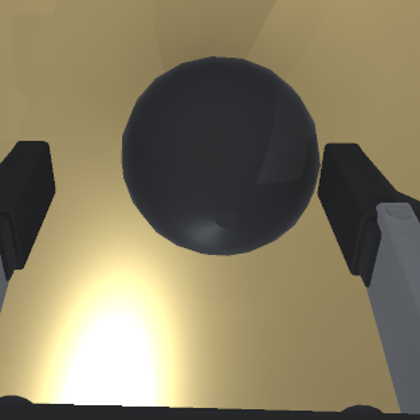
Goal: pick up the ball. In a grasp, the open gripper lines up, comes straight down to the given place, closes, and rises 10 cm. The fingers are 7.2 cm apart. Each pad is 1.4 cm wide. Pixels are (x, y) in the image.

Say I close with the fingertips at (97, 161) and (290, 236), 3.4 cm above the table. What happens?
It's held firmly, and lifts cleanly.
